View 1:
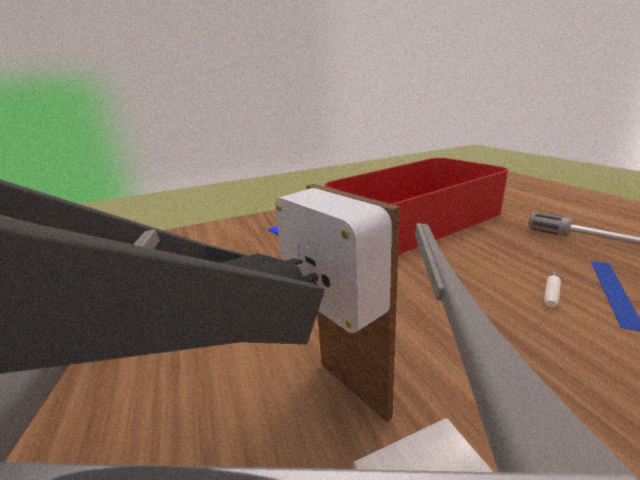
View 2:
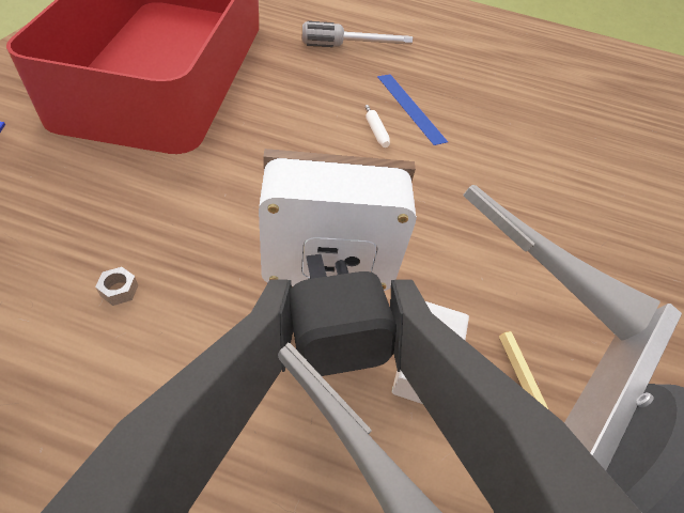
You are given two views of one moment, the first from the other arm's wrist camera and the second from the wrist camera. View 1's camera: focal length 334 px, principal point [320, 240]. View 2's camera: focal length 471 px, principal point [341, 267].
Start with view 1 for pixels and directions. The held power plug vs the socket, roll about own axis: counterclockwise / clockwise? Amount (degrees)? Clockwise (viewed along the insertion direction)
6 degrees counterclockwise

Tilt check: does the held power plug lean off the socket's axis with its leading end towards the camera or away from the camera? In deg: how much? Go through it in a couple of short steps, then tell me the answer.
If it were straight, the held power plug would be seen about 61° from end-on
It's seen about 46° from end-on
Its back end leans 61 - 46 = 15° towards the camera, so its leading end points away from the camera
Answer: 15 degrees away

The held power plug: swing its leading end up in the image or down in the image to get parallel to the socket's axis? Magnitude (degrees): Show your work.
Leading end at [306, 274]
10 mm back along its center line: [292, 279]
If it were straight, that would be at [289, 282]
The difference has a component of 1.3 px up in the image
At about 2.13 px/mm, that's 1.3 / 2.13 = 0.6 mm
Its back end leans asin(0.6 / 10) = 3° that way, so its leading end points down in the image
Answer: 3 degrees up

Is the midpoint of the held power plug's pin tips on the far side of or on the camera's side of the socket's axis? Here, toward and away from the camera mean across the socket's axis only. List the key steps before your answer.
View 1: leading end at [306, 274], socket at [317, 276]
View 2: leading end at [326, 265], socket at [338, 260]
Let g be the gap along the axis, d the offset away from view 1's camera, and s the offset downward in view 1
s ≈ -3.1 mm
In view 1 it looks 4.7 mm out along the axis: 0.86 g + 0.51 d + 0.01 s = 4.7
In view 2 it looks -5.0 mm across the axis (right is positive): -0.87 d + 0.5 s = -5.0
Solving: g = 3.1 mm, d = 4.0 mm
Answer: Far side

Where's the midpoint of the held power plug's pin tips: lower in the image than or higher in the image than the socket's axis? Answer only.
Higher

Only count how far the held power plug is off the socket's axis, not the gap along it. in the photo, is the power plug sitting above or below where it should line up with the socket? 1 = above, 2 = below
1

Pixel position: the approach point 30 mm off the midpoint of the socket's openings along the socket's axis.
[264, 302]

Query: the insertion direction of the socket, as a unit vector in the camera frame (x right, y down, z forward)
[0.77, -0.31, 0.55]

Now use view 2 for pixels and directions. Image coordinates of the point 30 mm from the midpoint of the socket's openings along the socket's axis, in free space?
[338, 321]

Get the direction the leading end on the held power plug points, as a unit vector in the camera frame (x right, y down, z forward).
[-0.19, -0.66, 0.72]

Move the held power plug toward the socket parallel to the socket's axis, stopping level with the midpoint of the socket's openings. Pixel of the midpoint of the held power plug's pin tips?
[326, 259]

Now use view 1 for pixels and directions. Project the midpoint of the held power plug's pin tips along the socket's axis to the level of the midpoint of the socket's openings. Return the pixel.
[311, 272]

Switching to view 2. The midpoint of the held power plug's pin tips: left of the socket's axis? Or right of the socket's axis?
Left

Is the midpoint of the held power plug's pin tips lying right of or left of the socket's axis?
Left
